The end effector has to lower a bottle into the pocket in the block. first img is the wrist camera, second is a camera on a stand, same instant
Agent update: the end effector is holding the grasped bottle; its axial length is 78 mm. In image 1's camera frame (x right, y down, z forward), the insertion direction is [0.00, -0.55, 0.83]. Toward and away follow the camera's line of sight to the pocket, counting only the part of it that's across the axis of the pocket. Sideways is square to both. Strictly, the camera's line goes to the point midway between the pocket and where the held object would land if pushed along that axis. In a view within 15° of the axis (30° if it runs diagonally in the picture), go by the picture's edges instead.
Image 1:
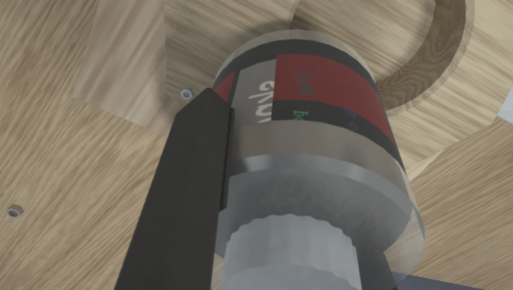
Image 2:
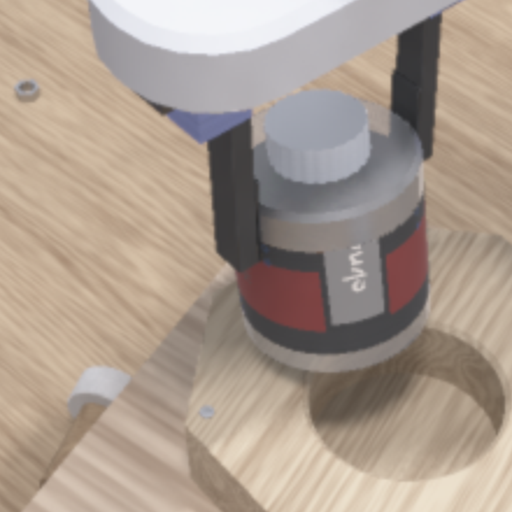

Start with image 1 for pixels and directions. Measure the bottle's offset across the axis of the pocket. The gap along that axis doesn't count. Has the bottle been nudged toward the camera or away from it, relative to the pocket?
Away from it
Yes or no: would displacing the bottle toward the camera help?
Yes
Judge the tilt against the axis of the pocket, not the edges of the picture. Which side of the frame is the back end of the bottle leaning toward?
Left
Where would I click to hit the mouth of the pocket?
(376, 41)
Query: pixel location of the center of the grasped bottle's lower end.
(292, 105)
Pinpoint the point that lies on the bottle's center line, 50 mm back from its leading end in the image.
(290, 206)
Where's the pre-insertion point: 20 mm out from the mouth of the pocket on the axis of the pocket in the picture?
(394, 61)
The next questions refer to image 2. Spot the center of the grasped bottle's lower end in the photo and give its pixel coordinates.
(337, 309)
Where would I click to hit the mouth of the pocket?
(407, 395)
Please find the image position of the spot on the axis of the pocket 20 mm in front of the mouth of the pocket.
(410, 356)
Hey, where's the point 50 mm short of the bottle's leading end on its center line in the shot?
(324, 191)
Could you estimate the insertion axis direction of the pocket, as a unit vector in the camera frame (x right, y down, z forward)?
[-0.08, 0.64, 0.76]
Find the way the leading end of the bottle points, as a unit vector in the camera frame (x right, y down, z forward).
[0.02, 0.71, 0.70]
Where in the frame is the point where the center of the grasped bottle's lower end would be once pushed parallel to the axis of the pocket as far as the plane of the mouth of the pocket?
(337, 324)
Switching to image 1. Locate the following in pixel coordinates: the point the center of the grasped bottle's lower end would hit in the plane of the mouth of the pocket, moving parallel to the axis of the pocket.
(290, 96)
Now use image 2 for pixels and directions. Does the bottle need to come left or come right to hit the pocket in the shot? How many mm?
Right, 23.8 mm
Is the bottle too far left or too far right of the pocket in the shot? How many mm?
Left, 23.8 mm
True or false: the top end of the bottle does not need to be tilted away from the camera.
True
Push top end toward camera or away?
toward
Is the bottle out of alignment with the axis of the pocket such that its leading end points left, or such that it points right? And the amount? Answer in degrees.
right, 5 deg
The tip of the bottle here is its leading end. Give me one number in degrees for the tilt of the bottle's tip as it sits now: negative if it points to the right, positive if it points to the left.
-5°
